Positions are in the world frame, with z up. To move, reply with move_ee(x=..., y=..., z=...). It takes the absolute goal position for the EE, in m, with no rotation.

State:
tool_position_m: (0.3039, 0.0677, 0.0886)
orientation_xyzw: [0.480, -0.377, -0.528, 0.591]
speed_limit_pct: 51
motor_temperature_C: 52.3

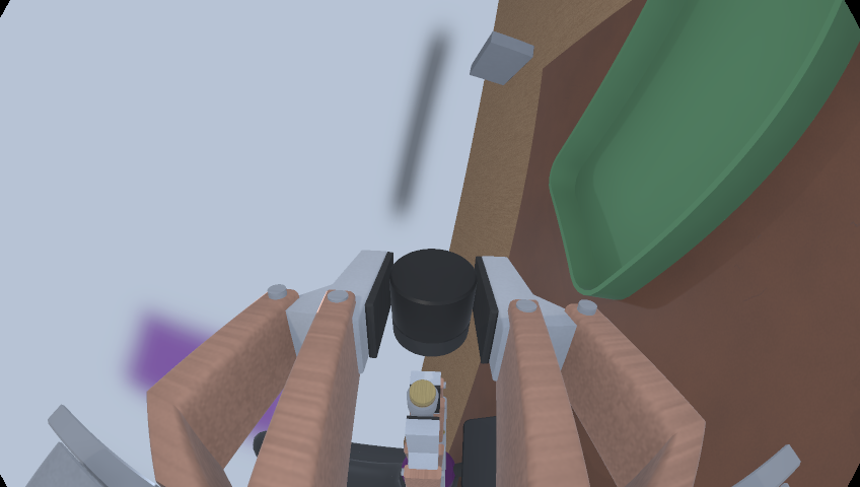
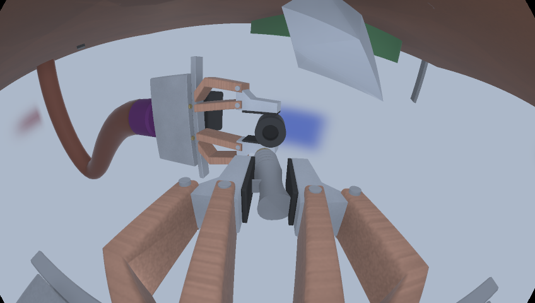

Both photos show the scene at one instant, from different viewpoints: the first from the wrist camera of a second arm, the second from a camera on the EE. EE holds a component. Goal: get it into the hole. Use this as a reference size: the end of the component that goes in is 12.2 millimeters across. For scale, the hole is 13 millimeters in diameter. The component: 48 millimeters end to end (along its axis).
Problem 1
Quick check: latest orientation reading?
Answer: [0.480, -0.377, -0.528, 0.591]
